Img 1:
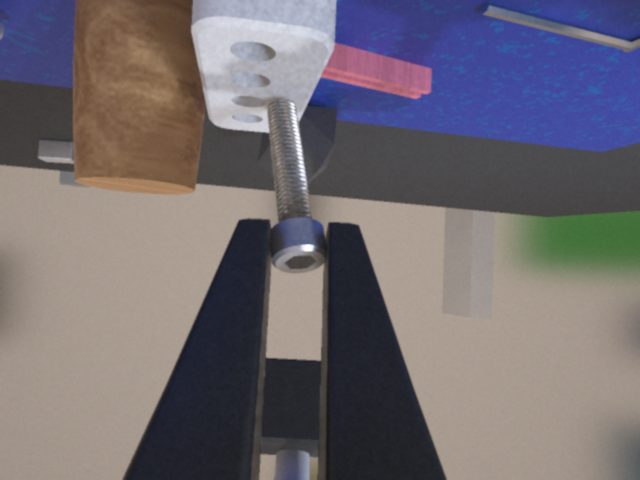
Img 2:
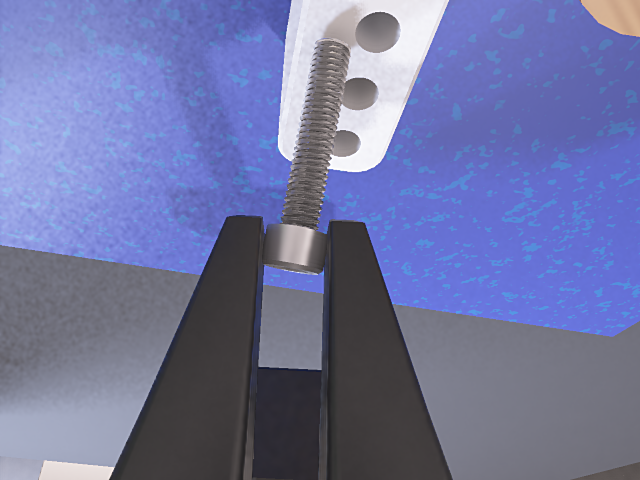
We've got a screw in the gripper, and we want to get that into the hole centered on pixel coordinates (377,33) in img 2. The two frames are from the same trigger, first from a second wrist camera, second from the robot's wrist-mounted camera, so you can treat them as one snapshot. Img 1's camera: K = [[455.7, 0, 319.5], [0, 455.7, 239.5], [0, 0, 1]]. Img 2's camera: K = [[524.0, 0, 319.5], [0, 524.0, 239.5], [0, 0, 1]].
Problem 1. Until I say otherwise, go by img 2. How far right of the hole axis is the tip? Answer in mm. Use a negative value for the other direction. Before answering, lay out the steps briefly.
Tip at (333, 47), hole at (377, 33)
Gap along the axis ≈ 1.9 mm
Pushed straight in, it lands at (332, 41)
Its miss has a component of 45.4 px left
Scale that way ≈ 4.86 px/mm
Offset = 45.4 / 4.86 = 9.3 mm
Answer: -9.3
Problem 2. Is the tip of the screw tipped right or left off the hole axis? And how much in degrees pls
Right, 13 degrees
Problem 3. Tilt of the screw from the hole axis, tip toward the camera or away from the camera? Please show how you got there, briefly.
If it were straight, the screw would be seen about 34° from end-on
It's seen about 62° from end-on
Its tail end leans 62 - 34 = 28° away from the camera, so its tip points toward the camera
Answer: Toward
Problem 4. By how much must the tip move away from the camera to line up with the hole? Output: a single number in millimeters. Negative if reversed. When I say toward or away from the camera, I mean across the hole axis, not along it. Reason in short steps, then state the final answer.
Img 2: tip at (333, 47), hole at (377, 33)
Img 1: tip at (281, 107), hole at (248, 101)
Let g be the gap along the axis, d the offset away from img 2's camera, and s the offset to the right in img 2
s ≈ -9.3 mm
In img 2 it looks 1.4 mm out along the axis: 0.54 g + 0.84 d + 0.06 s = 1.4
In img 1 it looks 0.7 mm out along the axis: 0.95 g - 0.3 d + 0.09 s = 0.7
Solving: g = 2.0 mm, d = 1.1 mm
Answer: -1.1
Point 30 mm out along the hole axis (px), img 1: (243, 211)
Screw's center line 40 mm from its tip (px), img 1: (297, 235)
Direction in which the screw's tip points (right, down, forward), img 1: [-0.13, -0.86, 0.49]
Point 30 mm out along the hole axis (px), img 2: (387, 134)
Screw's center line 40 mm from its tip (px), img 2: (297, 235)
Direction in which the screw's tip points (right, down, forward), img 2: [0.18, -0.97, 0.14]
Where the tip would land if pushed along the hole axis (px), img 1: (281, 100)
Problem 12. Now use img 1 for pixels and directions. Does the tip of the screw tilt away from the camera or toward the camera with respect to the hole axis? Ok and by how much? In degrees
Away, 29 degrees
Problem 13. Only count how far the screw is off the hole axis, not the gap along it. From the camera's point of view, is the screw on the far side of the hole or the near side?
The near side
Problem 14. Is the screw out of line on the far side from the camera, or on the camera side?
On the camera side, 3.4 mm.
